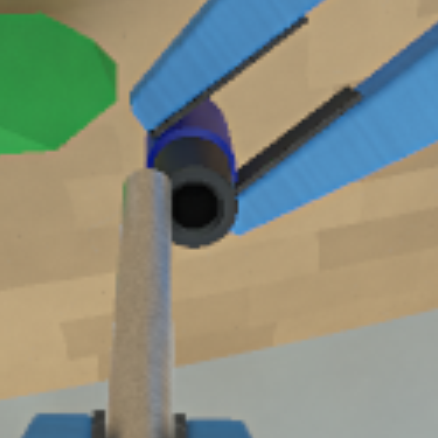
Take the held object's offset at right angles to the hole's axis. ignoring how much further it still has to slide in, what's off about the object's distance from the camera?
it's too close
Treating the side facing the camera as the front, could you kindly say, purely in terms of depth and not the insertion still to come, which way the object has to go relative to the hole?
Toward the back
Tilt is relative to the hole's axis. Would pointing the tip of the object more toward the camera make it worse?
Yes
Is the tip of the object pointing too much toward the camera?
Yes
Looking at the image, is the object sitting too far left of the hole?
Yes
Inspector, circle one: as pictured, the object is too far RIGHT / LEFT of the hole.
Left
